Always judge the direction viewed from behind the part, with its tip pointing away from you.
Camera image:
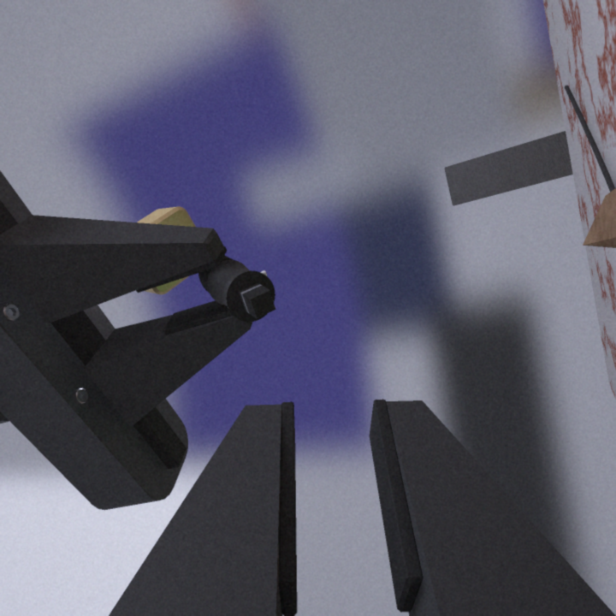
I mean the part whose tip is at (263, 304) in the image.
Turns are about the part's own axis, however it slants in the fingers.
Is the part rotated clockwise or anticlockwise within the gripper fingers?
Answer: anticlockwise
